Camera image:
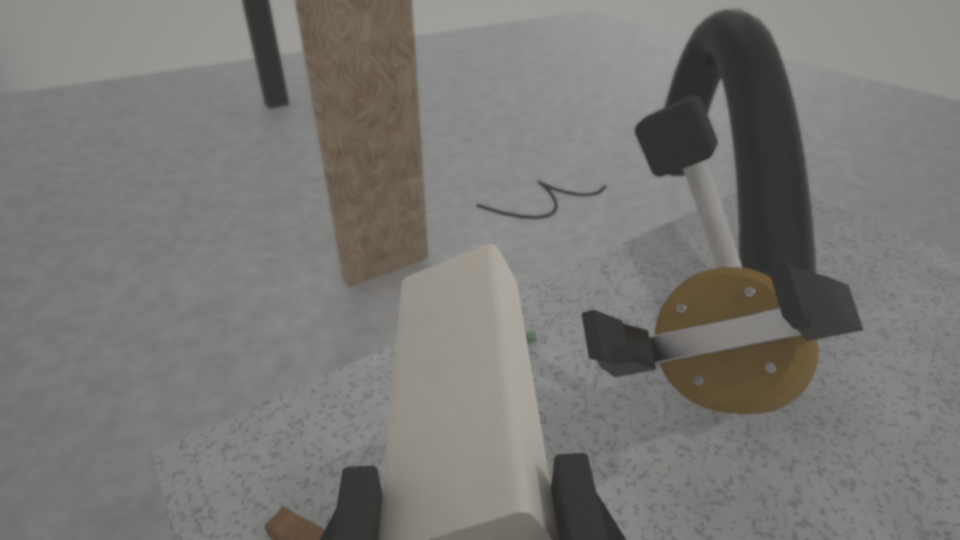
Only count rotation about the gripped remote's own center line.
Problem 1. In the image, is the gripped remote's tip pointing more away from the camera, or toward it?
Away
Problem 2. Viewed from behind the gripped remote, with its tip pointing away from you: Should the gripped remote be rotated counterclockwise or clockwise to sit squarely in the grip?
Clockwise
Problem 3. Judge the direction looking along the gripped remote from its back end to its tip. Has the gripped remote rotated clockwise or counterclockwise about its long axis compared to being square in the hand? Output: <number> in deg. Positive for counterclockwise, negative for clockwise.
24
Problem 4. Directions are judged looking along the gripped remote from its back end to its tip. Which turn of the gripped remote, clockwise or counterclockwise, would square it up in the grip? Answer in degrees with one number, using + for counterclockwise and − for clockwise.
-24
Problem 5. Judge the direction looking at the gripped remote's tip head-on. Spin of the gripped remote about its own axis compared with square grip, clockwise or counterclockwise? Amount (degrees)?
Clockwise, 24°
